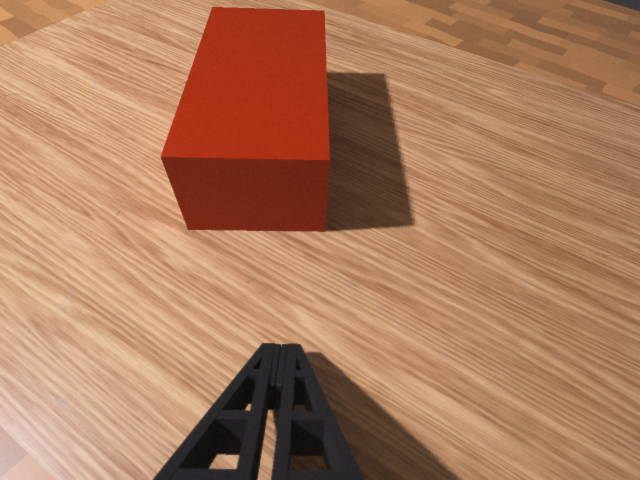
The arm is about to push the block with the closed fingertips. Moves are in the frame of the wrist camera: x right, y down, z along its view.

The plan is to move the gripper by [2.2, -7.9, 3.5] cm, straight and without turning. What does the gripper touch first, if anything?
The block

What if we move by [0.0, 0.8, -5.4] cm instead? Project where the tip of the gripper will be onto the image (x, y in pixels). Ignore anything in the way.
[258, 458]
